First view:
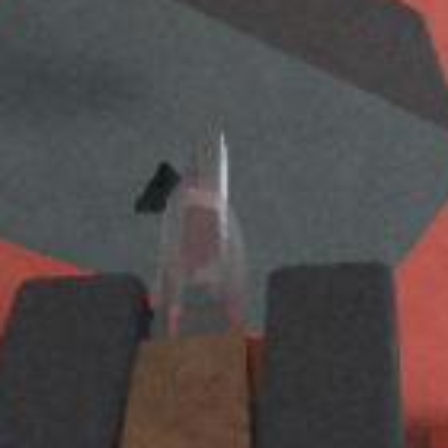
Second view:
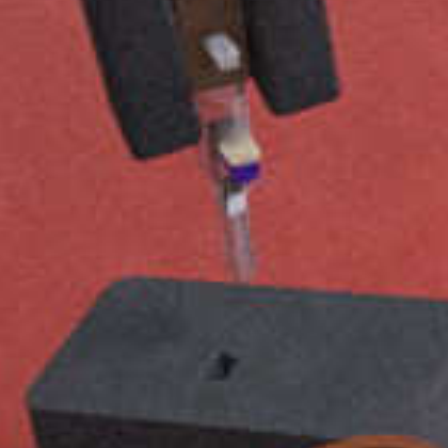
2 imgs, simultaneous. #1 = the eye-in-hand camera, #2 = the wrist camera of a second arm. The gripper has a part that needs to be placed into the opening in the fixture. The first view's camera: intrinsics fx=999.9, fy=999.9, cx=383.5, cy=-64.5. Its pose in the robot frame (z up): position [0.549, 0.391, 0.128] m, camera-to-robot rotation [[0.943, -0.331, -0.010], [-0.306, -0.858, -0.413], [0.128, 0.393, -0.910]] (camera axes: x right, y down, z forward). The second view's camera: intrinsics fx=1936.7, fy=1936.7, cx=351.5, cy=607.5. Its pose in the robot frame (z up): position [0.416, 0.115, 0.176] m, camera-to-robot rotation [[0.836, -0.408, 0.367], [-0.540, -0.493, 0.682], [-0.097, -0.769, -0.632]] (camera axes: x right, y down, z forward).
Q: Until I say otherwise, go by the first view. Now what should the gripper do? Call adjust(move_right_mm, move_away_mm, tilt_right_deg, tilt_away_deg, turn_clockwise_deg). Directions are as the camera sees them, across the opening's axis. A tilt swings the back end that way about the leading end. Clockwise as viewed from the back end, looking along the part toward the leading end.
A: adjust(-5.0, 11.8, 0, 0, 36)
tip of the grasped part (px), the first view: [210, 149]
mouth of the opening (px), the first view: [160, 192]
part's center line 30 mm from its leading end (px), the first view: [199, 381]
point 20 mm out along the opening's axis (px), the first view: [144, 322]
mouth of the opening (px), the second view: [219, 367]
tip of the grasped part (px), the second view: [242, 270]
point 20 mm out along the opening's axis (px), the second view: [198, 240]
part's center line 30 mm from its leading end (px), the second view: [211, 71]
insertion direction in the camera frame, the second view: [0.10, 0.77, 0.63]
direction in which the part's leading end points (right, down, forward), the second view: [0.10, 0.77, 0.63]
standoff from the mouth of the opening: 8.1 mm
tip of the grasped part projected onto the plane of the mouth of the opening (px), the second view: [249, 319]
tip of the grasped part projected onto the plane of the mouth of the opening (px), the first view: [212, 106]
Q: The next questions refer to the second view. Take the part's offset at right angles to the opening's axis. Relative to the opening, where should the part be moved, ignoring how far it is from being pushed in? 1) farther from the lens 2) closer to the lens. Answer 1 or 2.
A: 2
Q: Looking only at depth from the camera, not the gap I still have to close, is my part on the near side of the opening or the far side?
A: It's on the far side.
